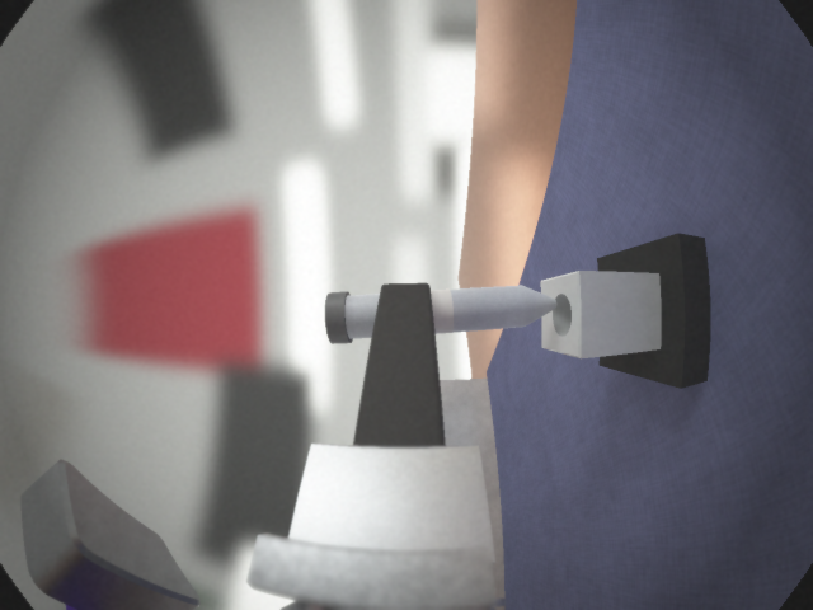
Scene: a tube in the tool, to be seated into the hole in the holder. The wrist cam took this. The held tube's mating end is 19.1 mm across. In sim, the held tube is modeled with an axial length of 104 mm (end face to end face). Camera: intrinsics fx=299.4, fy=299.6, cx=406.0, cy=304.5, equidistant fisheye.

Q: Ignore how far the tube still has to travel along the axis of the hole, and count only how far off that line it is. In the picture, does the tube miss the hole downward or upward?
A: It misses upward in the picture.
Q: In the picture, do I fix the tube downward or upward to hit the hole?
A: Fix it downward in the picture.
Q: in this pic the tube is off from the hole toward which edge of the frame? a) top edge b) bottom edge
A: a
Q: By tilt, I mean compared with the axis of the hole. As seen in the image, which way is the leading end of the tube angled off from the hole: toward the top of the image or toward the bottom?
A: top
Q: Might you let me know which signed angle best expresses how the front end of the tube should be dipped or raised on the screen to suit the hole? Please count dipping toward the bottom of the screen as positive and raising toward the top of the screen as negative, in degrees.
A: +3°
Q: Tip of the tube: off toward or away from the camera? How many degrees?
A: Away, 2°
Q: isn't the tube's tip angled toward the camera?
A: no
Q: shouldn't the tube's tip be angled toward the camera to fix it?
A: yes
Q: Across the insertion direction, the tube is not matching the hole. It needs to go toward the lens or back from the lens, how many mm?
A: Toward the lens, 3 mm.
